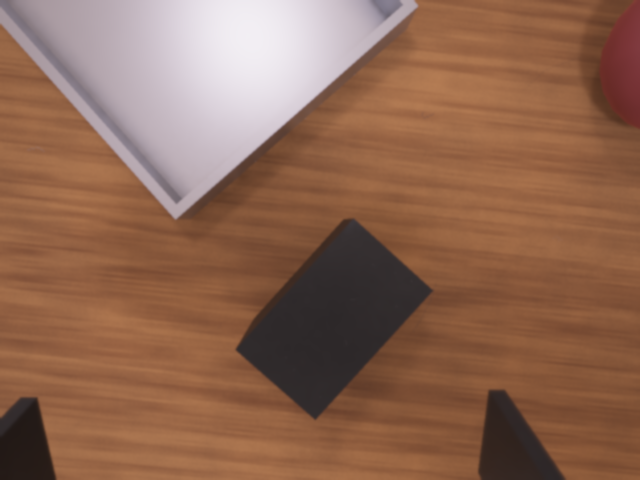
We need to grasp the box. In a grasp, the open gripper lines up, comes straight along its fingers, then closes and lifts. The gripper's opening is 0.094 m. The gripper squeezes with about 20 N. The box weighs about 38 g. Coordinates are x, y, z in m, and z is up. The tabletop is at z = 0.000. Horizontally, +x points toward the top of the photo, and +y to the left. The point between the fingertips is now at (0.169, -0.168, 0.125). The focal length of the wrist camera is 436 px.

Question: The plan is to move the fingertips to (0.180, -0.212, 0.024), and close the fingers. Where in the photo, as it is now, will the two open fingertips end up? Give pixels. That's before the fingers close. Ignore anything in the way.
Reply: (284, 301) and (491, 298)

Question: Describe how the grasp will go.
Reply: A finger hits the box on the way in.
